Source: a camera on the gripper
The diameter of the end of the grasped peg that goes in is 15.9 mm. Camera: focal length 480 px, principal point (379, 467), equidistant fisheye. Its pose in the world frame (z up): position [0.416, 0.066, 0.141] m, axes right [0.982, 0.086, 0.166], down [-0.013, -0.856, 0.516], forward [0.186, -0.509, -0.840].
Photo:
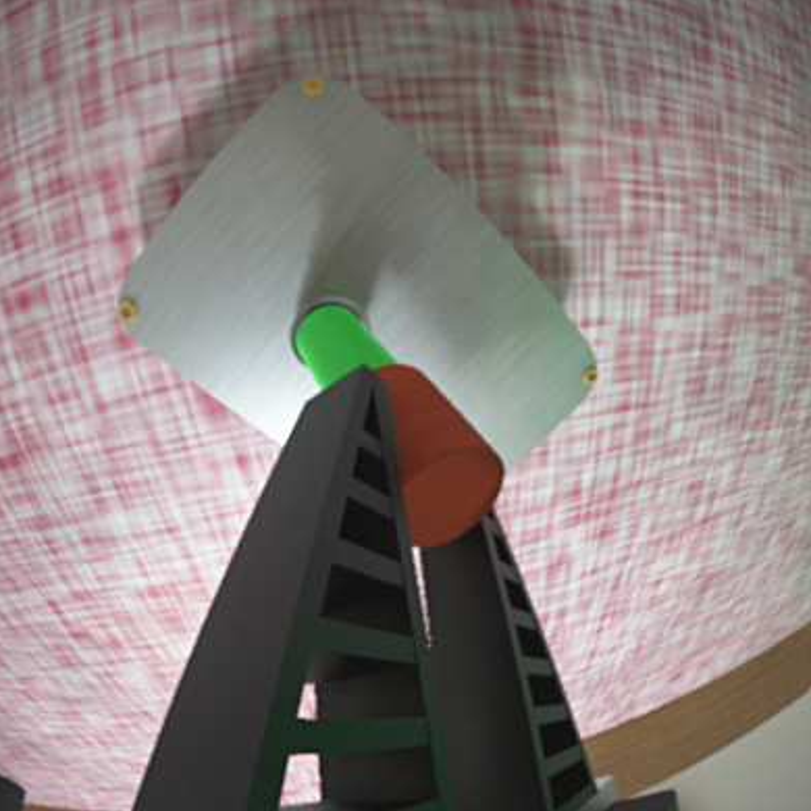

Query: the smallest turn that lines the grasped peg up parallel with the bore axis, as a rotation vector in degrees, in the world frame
[-9, -14, 0]

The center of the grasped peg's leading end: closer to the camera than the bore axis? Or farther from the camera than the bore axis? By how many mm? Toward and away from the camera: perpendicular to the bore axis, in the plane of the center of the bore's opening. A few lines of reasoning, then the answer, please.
Tip at (329, 336), bore at (331, 335)
Gap along the axis ≈ 3.4 mm
Pushed straight in, it lands at (328, 333)
Its miss has a component of 3.6 px closer to the camera
Scale that way ≈ 3.94 px/mm
Offset = 3.6 / 3.94 = 0.9 mm
=> 0.9 mm closer

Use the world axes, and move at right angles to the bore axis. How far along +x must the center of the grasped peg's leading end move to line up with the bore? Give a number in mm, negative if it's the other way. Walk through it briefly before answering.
Move right ≈ 0.5 mm, along [0.96, 0.29, 0.00]
Move farther from the camera ≈ 0.9 mm, along [0.29, -0.96, 0.00]
x: 0.5 × 0.96 + 0.9 × 0.29 = 0.7 mm
=> 0.7

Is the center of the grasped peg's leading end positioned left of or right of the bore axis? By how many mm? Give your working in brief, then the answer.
Tip at (329, 336), bore at (331, 335)
Gap along the axis ≈ 3.4 mm
Pushed straight in, it lands at (328, 333)
Its miss has a component of 2.1 px left
Scale that way ≈ 4.16 px/mm
Offset = 2.1 / 4.16 = 0.5 mm
=> 0.5 mm left

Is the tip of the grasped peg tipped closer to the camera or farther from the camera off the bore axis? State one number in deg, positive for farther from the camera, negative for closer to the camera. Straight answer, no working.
-13

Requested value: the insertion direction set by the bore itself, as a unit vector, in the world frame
[0.00, 0.00, -1.00]

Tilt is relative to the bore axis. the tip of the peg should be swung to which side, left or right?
right

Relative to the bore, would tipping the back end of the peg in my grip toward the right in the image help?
No

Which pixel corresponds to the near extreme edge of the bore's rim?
(322, 304)

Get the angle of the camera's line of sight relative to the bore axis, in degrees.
16

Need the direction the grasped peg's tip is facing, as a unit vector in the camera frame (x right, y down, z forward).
[-0.38, -0.62, 0.69]
